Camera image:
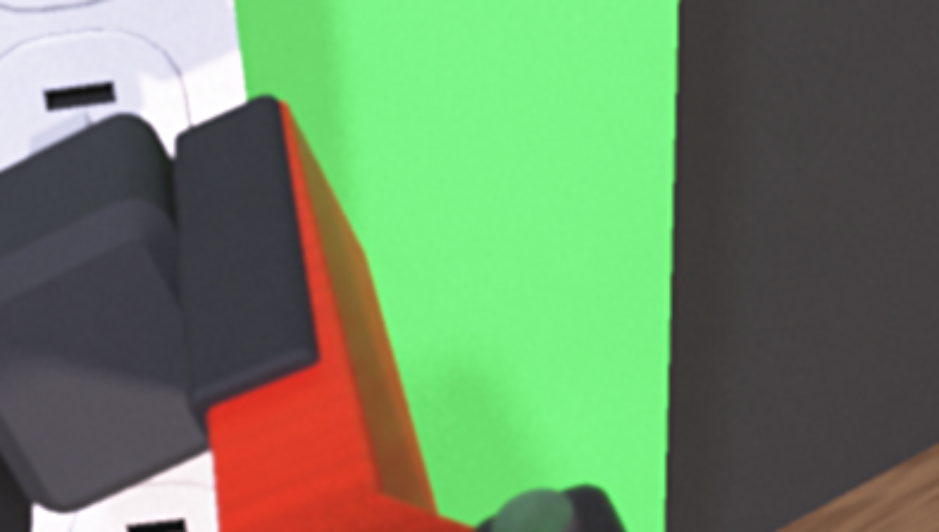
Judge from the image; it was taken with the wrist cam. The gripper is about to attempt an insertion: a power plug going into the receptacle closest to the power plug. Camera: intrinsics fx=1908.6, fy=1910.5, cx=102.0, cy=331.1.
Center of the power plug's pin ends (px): (90, 181)
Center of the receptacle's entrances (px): (89, 149)
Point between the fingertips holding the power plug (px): (102, 279)
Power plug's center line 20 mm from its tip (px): (93, 257)
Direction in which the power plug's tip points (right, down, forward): [-0.02, -0.41, 0.91]
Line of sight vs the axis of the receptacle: 30 degrees
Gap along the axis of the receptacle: 10.2 mm
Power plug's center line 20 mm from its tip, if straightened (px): (89, 294)
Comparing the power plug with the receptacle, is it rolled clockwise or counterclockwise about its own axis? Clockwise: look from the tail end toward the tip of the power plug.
Counterclockwise
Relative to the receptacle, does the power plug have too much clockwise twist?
No.
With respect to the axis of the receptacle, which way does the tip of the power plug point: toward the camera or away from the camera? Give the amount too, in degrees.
11 degrees away
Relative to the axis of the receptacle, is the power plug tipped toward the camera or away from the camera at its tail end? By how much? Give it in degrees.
11 degrees toward
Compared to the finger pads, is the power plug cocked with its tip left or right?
Left
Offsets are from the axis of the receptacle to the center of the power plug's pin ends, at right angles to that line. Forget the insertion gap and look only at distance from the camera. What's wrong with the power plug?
Too close to the camera.
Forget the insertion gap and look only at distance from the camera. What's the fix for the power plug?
Move it away from the camera.
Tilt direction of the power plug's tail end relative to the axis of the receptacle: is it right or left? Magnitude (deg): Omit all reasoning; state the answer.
1 degree right
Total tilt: 11 degrees
